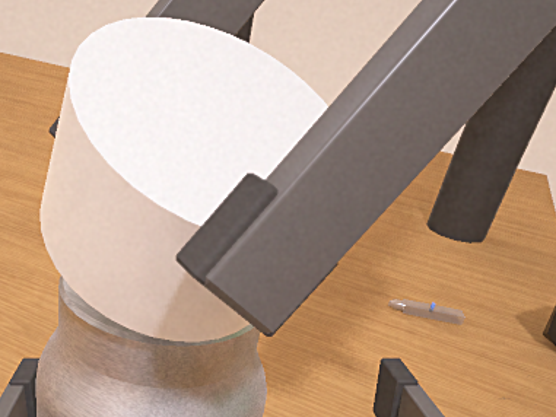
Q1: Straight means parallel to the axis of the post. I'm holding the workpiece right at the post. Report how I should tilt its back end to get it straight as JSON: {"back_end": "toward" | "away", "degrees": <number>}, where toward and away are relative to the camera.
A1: {"back_end": "away", "degrees": 24}

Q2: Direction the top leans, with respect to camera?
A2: Toward the camera.

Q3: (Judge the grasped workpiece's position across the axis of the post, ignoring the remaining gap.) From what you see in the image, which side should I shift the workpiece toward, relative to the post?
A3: The right

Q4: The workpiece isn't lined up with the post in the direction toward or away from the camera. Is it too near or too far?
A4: Too near

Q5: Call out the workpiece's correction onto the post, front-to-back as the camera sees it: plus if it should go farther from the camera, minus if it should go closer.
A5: +4.4 mm

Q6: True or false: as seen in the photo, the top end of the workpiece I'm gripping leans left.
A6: False
